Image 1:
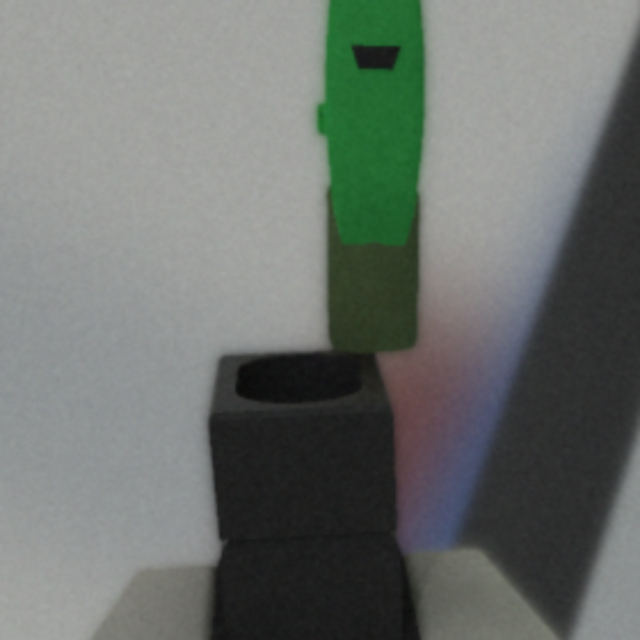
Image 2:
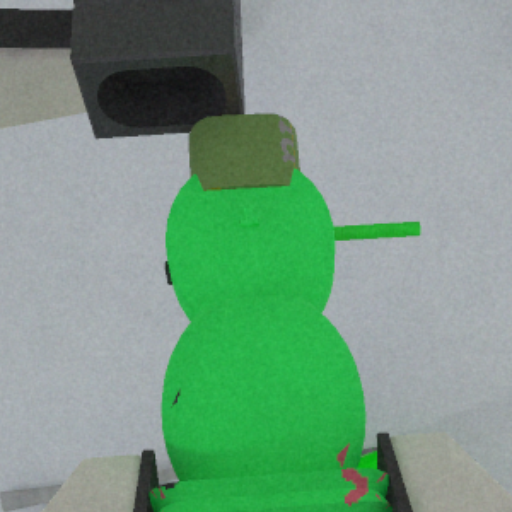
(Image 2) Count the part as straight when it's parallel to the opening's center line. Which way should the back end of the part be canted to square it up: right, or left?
It should be canted left.
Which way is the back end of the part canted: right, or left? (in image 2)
It's canted right.
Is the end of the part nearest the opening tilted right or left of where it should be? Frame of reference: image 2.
left
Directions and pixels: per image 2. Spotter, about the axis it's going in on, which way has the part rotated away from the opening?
Clockwise
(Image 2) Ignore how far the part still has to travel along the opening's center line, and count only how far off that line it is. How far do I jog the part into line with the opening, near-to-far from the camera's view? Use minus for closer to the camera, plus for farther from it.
-4.5 mm
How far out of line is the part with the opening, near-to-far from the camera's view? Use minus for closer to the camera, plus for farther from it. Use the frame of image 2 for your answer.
+4.5 mm
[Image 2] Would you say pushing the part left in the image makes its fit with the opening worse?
No
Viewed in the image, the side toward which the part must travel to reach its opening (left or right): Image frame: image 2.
Left
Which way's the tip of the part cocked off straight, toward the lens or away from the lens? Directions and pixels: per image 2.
Toward
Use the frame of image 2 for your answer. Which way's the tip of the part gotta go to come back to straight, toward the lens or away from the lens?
Away
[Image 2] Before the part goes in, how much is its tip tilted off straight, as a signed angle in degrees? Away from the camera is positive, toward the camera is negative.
-3°
